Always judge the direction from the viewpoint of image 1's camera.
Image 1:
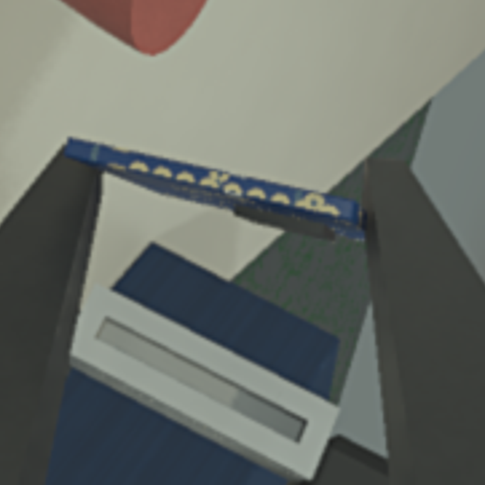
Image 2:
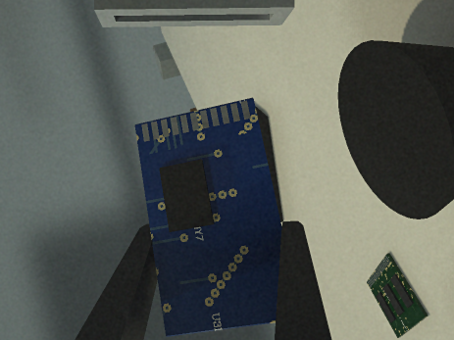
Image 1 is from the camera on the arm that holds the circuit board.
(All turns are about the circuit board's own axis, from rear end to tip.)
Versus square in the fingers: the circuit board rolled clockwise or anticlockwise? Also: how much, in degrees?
clockwise, 10°
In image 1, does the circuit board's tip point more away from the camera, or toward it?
away
